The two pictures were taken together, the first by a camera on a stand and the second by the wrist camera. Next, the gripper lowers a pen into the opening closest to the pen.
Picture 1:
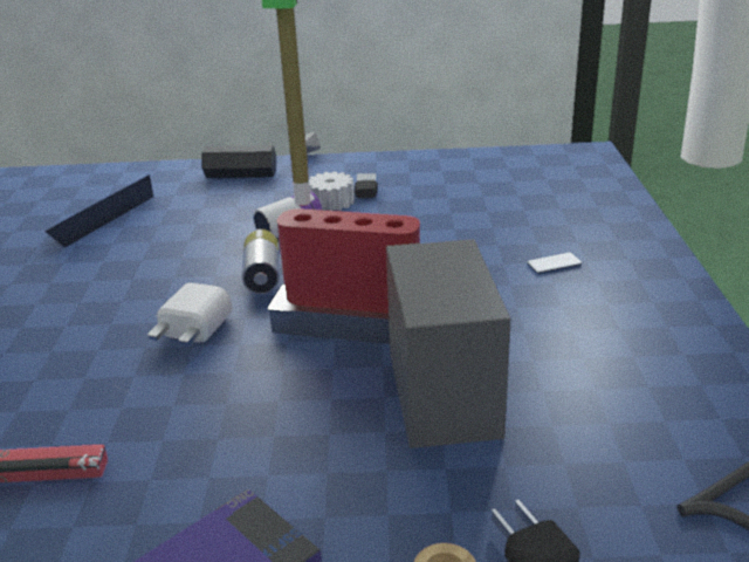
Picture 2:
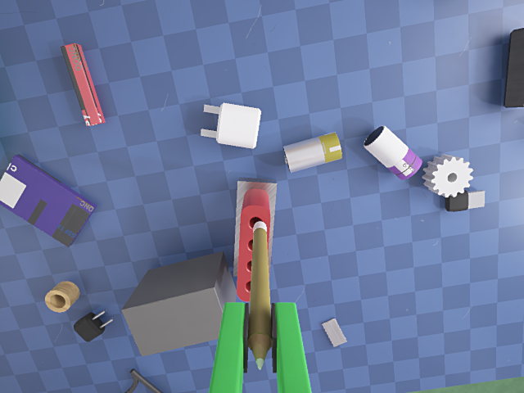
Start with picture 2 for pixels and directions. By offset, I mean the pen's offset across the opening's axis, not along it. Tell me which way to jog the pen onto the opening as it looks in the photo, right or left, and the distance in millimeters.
Left, 3.5 millimeters
